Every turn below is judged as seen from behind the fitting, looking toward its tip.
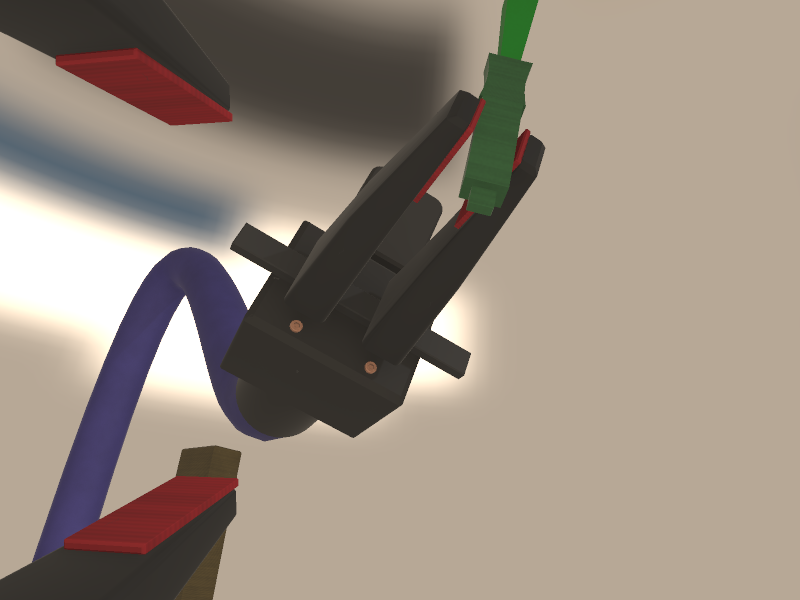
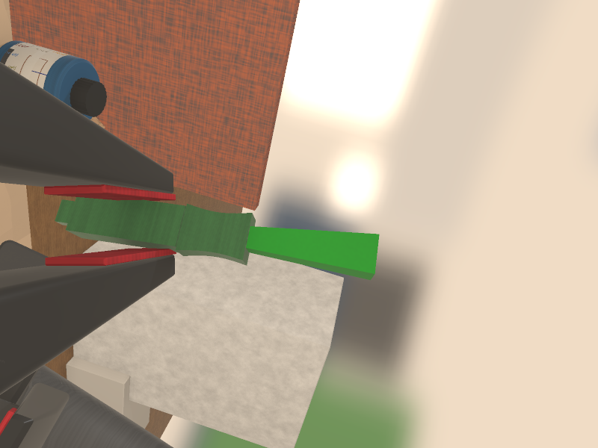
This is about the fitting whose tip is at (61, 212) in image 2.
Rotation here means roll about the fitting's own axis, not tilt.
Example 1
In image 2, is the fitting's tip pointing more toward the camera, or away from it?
Away
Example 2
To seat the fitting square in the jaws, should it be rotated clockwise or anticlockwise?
Anticlockwise
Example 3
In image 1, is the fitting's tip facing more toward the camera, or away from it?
Toward
